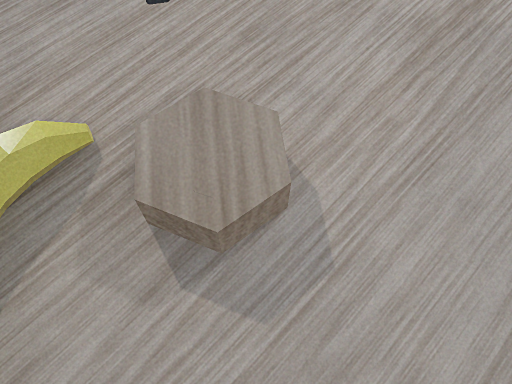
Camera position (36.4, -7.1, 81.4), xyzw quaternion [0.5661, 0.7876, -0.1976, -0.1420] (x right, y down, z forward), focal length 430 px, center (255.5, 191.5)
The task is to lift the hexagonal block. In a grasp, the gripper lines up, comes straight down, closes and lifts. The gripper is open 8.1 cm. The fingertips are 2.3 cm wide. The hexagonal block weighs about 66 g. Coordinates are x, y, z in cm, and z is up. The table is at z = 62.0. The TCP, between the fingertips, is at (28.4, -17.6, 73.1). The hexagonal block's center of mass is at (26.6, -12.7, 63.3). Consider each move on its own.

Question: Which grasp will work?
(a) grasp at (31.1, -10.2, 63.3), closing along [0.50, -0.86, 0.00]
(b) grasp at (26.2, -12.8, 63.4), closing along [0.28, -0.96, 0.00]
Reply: (b)

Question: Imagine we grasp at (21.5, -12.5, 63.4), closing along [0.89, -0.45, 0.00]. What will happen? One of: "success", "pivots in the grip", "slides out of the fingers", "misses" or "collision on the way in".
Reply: collision on the way in

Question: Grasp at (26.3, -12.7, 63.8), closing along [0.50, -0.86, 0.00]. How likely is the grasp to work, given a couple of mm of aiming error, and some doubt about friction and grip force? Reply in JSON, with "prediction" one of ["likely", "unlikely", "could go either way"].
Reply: {"prediction": "likely"}

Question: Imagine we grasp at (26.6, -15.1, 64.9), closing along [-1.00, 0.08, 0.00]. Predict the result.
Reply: The fingers miss it, and close on air.

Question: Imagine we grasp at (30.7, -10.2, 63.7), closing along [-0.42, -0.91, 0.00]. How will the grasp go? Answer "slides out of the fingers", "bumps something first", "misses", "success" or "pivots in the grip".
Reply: bumps something first

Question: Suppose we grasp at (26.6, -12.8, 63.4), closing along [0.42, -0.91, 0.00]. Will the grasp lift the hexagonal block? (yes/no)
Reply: yes

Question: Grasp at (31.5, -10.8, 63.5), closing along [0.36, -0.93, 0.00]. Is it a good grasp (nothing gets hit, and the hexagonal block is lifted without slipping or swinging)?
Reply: No.
